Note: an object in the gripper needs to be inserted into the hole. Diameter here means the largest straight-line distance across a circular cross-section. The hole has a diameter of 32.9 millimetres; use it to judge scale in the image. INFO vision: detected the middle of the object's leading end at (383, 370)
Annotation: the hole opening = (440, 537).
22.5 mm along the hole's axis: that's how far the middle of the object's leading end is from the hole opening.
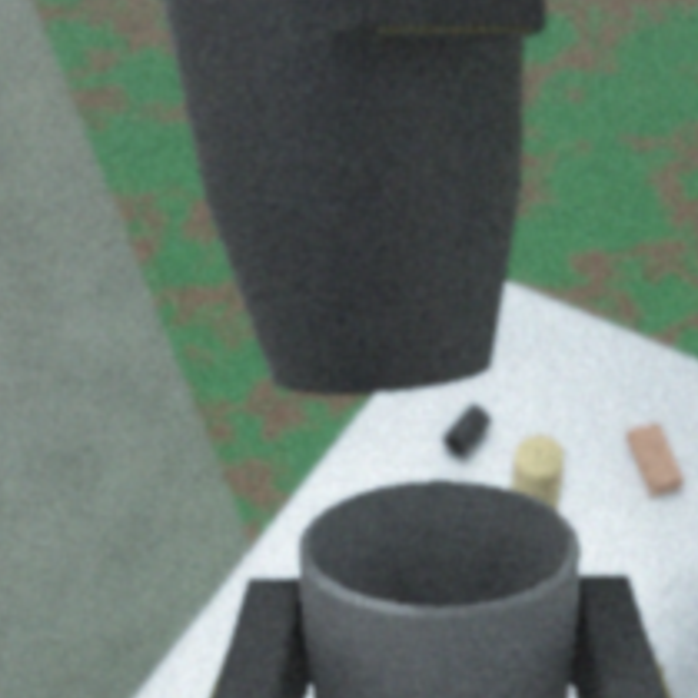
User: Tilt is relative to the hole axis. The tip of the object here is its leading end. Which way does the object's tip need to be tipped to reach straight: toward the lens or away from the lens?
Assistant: Away from the lens, by 8°.
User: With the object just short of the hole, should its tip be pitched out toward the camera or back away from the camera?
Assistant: Back away from the camera
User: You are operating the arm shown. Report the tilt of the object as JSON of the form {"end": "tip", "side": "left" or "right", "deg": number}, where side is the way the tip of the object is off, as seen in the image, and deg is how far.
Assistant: {"end": "tip", "side": "right", "deg": 3}
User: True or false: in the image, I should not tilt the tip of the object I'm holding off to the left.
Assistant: False
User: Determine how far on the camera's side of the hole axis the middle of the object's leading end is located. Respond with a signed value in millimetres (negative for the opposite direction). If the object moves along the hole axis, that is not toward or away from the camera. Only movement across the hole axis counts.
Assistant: 3
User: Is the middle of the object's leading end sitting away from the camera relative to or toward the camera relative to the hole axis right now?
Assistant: toward
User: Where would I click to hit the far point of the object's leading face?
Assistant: (386, 351)
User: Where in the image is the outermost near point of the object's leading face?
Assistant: (379, 394)
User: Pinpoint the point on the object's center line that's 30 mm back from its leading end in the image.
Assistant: (353, 58)
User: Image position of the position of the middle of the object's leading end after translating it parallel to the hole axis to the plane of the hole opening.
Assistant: (390, 549)
